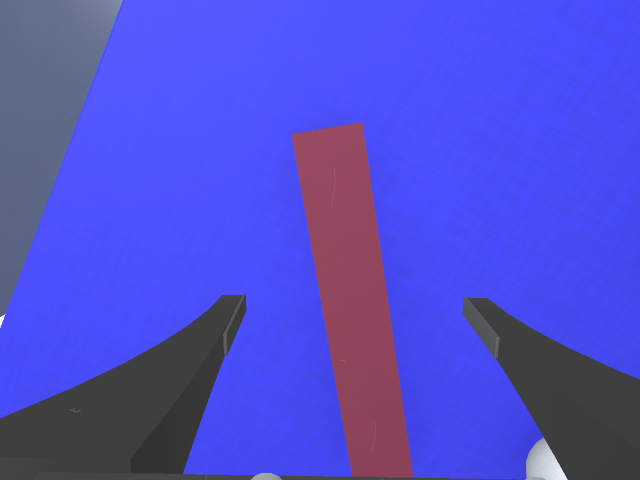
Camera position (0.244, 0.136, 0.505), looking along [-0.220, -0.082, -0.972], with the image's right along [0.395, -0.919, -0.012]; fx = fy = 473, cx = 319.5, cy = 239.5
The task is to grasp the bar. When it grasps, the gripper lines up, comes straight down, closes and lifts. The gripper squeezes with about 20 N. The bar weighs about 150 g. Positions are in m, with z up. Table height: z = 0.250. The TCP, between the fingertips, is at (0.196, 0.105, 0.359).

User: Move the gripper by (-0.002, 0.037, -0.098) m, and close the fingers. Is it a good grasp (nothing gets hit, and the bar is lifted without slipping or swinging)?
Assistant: No.

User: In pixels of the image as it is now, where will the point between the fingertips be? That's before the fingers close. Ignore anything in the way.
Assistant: (276, 212)
